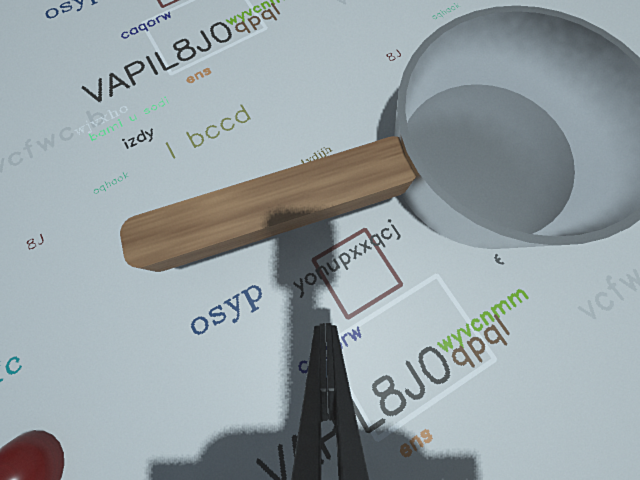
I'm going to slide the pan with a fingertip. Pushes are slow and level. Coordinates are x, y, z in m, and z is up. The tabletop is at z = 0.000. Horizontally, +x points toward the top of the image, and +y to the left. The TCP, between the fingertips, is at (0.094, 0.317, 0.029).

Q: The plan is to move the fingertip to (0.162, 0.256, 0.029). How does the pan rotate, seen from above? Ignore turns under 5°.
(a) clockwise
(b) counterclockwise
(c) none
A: c
